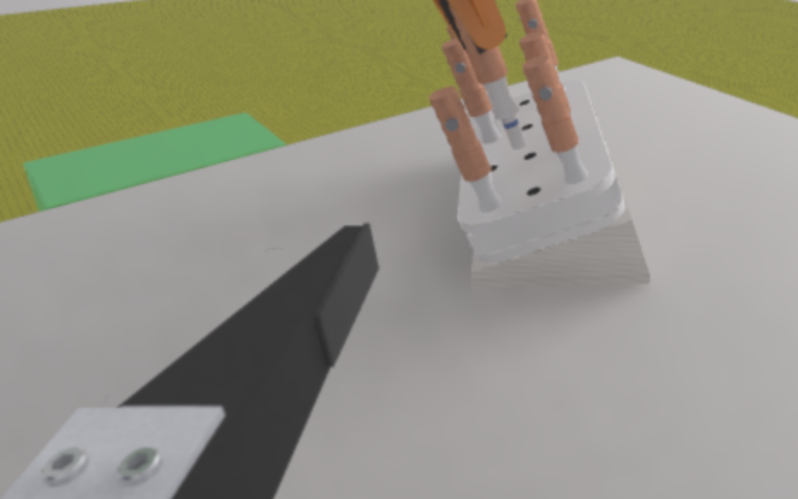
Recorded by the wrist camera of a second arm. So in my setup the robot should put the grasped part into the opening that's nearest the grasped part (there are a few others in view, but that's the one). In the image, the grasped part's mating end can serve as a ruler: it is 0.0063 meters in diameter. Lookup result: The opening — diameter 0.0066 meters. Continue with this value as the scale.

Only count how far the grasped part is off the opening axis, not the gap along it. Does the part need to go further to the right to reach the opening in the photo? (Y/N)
N

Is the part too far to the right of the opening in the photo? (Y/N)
Y
